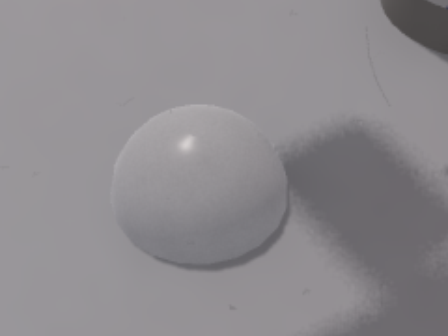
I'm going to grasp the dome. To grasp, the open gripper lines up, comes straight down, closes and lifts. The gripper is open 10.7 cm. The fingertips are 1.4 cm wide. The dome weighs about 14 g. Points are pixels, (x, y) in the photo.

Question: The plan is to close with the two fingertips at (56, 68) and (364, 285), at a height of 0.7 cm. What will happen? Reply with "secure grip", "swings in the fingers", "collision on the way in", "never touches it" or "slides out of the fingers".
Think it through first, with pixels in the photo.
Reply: Way in: clear.
The fingers overlap it by 1.5 cm from their tips.
Width at the pads: 4.1 cm
Once gripped, the pads press on it about 20° from head-on.
Weight: about 14 g
Center of mass: (198, 171), 0.2 cm horizontally from the middle of where it's gripped
The pads can hold that.
Answer: secure grip
